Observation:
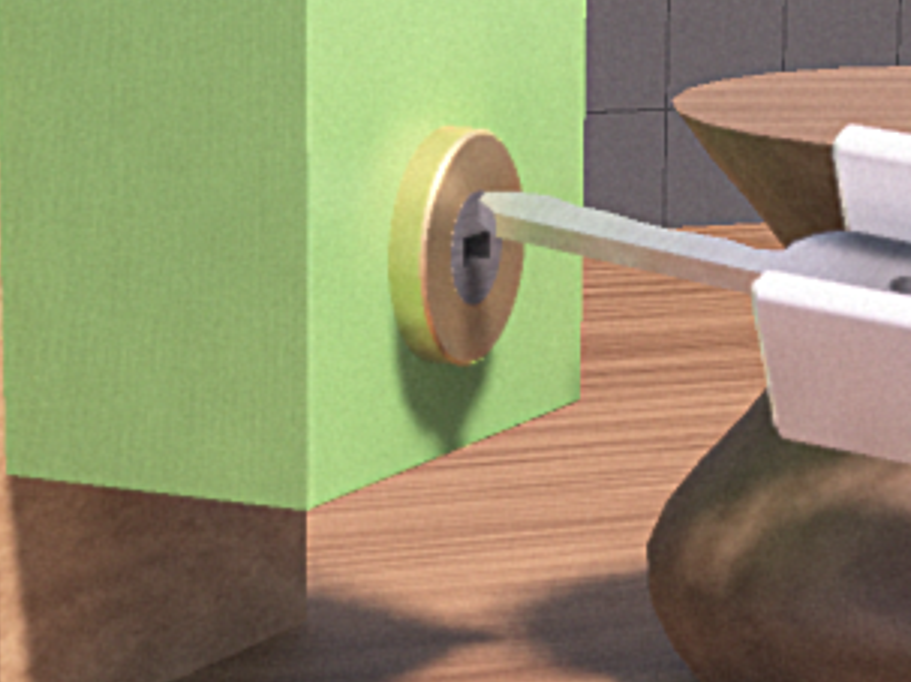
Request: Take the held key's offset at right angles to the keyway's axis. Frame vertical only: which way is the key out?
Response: Toward the top
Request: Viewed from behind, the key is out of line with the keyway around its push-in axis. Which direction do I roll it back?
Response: Clockwise
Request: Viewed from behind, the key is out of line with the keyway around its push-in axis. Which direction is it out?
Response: Counterclockwise
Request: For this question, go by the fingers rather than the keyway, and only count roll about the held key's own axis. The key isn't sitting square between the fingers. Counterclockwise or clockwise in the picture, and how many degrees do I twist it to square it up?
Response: Counterclockwise, 17°
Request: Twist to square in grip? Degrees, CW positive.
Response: -17°
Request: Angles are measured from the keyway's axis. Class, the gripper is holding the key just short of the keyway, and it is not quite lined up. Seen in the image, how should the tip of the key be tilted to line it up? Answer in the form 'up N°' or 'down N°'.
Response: down 7°
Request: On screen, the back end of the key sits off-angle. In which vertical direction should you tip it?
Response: Up
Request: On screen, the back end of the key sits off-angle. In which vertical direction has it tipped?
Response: Down
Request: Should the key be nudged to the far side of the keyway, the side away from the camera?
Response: Yes
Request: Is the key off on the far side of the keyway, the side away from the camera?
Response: No
